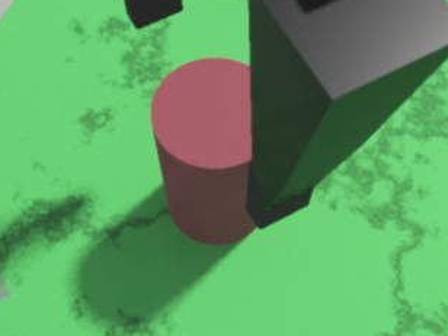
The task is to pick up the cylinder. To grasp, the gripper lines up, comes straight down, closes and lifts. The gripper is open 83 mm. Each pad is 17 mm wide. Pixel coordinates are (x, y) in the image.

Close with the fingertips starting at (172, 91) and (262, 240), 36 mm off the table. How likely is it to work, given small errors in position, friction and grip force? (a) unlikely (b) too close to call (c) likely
c
